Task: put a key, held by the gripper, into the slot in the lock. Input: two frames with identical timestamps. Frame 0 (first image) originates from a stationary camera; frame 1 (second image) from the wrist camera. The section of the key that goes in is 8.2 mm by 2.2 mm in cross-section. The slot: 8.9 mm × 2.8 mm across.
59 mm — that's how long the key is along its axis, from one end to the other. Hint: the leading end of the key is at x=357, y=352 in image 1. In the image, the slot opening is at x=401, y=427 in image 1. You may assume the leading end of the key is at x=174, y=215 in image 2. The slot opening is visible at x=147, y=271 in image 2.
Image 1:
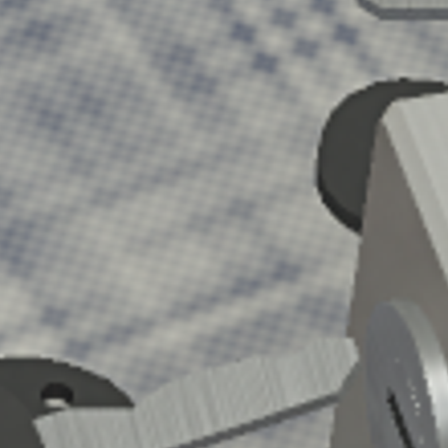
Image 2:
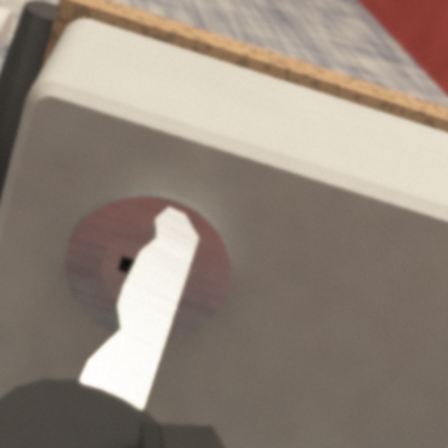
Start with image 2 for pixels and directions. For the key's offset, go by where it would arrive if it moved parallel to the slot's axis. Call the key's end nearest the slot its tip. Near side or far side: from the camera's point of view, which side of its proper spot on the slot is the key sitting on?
Near side
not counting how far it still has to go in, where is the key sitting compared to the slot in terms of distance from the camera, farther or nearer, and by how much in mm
nearer, 13.3 mm
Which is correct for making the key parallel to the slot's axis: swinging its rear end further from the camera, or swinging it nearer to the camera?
Nearer
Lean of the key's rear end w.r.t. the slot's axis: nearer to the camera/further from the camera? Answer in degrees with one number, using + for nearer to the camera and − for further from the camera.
-19
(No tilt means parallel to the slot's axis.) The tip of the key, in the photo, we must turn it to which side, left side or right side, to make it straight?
left
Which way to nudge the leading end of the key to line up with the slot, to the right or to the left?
Left
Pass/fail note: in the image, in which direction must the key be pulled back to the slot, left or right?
Left
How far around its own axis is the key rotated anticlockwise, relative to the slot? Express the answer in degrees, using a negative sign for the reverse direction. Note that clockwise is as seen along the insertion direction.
-7
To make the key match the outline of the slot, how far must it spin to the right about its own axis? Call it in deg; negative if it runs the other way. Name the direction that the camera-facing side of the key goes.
-7
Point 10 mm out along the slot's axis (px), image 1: x=307, y=443
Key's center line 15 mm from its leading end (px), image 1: x=214, y=401
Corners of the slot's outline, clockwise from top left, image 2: x=122, y=255, x=177, y=272, x=171, y=287, x=117, y=270
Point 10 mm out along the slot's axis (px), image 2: x=140, y=305
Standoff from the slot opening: 6.2 mm
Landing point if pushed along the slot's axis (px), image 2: x=177, y=196
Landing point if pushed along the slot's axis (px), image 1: x=417, y=342
